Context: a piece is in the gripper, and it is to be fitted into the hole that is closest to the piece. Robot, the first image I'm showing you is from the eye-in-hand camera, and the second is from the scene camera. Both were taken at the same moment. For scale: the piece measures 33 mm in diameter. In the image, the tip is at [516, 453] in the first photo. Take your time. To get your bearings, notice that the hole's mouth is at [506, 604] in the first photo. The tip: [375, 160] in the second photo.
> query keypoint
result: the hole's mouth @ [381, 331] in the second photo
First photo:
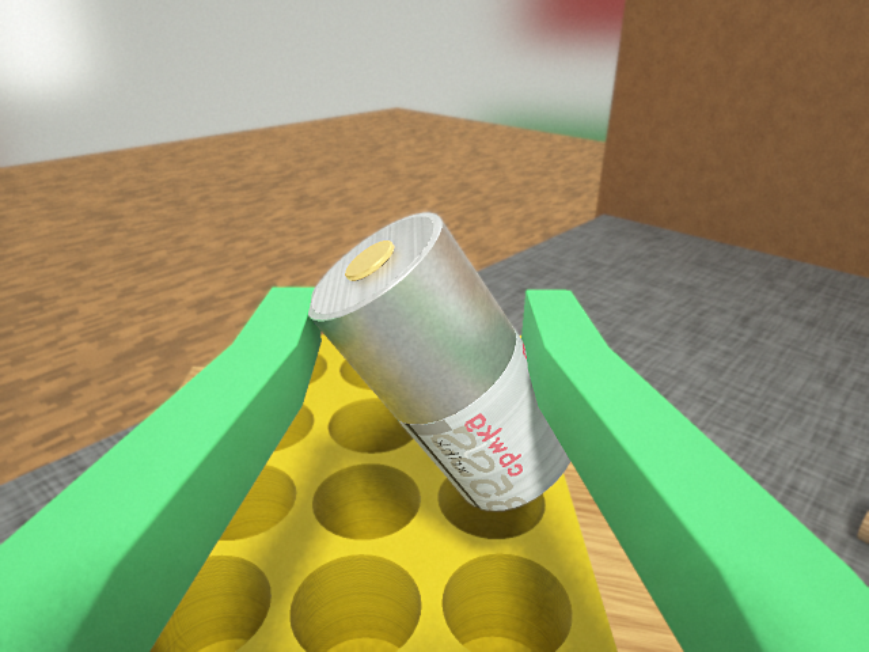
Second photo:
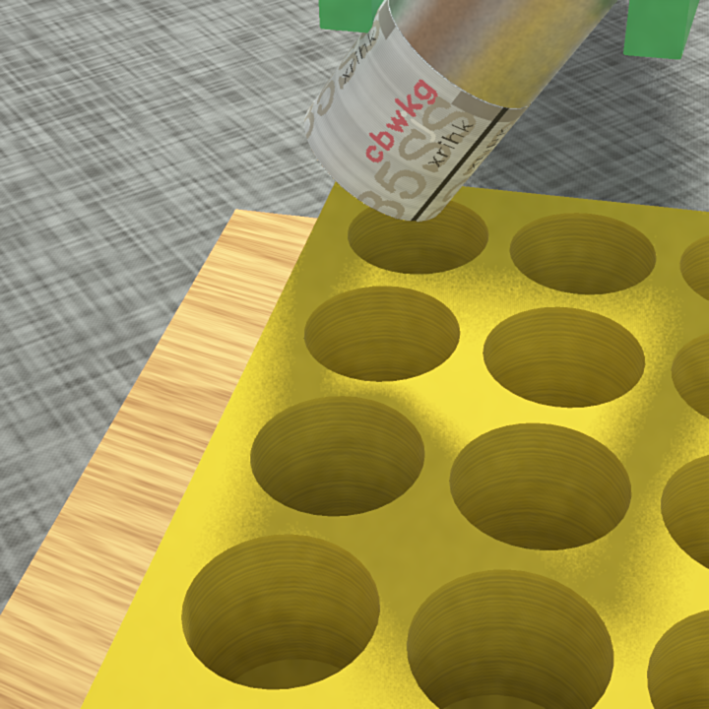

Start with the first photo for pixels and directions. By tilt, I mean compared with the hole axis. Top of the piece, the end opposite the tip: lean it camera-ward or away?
Away
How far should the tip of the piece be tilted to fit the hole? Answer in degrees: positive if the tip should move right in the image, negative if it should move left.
-31.9°
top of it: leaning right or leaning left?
left
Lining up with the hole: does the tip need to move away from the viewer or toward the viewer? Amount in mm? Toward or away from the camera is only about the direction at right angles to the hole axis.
5.2 mm toward
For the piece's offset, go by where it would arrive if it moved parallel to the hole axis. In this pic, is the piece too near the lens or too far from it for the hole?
Too far
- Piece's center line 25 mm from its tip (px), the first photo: [463, 384]
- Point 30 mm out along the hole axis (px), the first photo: [515, 522]
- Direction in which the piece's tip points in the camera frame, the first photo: [0.53, 0.72, 0.45]
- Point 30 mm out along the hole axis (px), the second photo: [380, 218]
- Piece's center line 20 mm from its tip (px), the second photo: [431, 86]
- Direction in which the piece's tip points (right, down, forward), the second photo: [-0.53, 0.61, 0.59]
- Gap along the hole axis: 47.1 mm
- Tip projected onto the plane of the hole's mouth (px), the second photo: [378, 346]
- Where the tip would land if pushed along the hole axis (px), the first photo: [502, 587]
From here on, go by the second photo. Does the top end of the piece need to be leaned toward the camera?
No
